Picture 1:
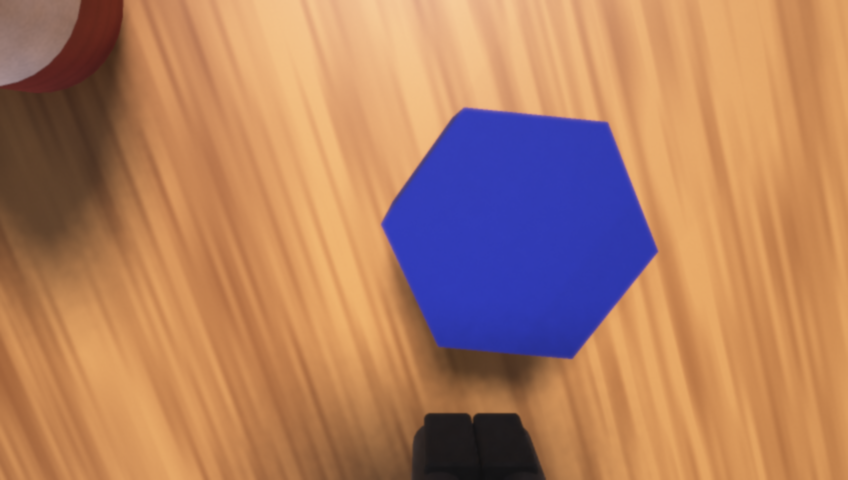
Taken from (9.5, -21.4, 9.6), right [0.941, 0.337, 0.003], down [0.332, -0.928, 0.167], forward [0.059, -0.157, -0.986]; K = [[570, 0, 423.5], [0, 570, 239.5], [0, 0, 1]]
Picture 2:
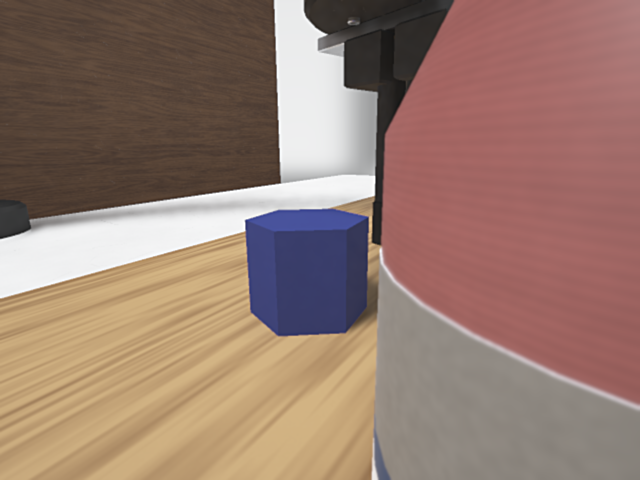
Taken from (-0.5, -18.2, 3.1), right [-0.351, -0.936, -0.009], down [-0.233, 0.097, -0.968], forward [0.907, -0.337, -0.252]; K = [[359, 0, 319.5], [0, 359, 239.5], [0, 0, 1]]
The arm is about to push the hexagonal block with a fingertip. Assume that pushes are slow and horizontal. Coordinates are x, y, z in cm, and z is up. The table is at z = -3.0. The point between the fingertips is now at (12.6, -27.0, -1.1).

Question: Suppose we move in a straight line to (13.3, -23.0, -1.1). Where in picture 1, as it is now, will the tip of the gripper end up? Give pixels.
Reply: (576, 291)

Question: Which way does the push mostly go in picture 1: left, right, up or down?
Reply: up

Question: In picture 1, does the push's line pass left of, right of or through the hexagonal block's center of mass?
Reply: Right of it

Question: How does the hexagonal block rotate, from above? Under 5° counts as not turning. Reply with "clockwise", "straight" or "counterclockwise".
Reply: counterclockwise

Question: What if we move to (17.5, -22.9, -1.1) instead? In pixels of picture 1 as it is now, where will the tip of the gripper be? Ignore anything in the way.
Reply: (774, 354)
